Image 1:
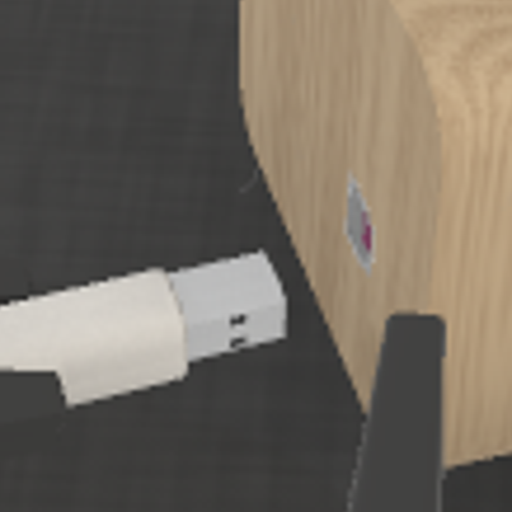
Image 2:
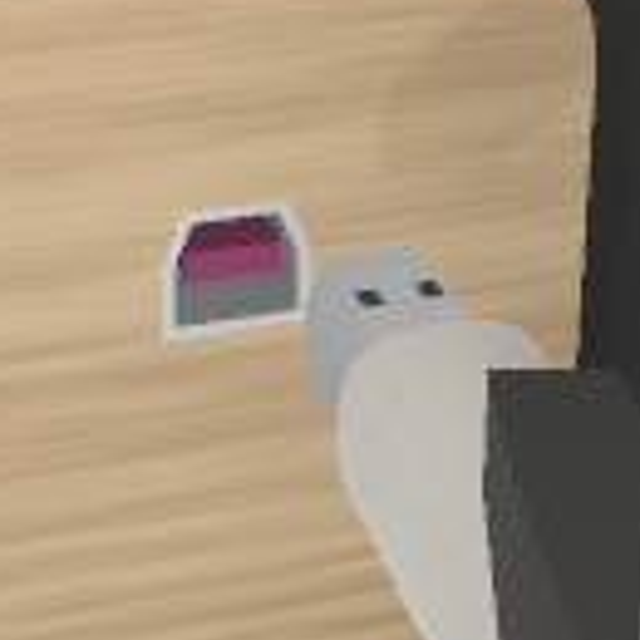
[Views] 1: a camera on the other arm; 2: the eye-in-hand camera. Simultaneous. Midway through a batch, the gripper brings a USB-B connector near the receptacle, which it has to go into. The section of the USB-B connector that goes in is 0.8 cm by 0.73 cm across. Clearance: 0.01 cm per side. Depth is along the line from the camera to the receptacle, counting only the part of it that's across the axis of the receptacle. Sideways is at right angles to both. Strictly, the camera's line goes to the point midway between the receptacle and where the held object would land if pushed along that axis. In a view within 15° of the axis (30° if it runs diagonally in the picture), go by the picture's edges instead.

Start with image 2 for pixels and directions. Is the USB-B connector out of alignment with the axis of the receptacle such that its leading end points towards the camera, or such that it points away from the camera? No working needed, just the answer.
away
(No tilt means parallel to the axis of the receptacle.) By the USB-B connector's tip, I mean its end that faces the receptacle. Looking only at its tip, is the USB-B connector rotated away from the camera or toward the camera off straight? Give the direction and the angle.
Away from the camera, 3°
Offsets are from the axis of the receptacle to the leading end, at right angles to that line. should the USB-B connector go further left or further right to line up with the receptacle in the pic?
further left
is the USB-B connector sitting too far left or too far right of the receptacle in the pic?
too far right
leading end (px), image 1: (275, 297)
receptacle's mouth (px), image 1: (360, 227)
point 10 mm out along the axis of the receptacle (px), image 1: (276, 243)
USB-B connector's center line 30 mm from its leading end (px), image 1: (16, 360)
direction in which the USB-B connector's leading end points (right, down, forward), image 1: [0.92, -0.19, 0.34]
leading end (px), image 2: (368, 304)
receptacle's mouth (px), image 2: (236, 268)
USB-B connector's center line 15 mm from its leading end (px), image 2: (458, 442)
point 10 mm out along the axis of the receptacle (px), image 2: (275, 353)
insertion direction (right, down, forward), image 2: [-0.26, -0.31, 0.91]
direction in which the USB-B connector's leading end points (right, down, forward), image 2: [-0.26, -0.25, 0.93]
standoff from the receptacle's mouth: 10.9 mm
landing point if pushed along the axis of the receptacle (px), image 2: (318, 217)
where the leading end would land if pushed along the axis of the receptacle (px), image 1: (365, 279)
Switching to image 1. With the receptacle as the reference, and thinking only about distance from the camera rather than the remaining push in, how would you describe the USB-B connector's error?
Further from the camera than the target
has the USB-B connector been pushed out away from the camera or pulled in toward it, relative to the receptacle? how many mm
pushed out away from the camera, 2.0 mm
